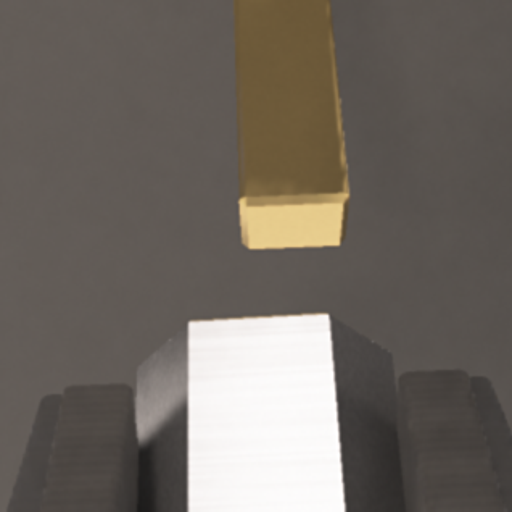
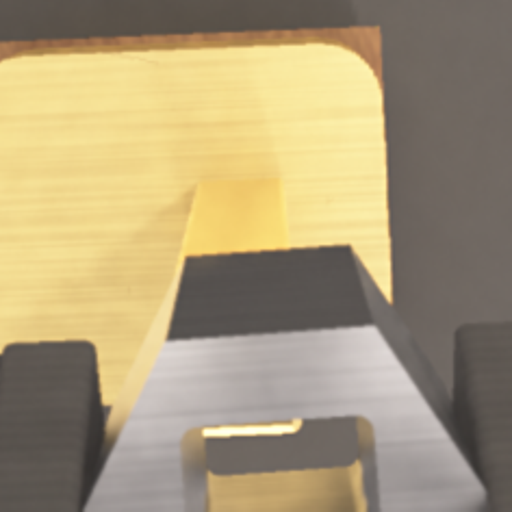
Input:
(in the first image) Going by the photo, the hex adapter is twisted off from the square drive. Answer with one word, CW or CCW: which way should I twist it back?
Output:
CW

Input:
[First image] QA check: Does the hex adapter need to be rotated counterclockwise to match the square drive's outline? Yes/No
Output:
No

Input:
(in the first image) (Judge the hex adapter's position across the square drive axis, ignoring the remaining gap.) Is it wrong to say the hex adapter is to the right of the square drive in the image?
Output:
Yes

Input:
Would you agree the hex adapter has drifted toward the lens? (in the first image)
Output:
No
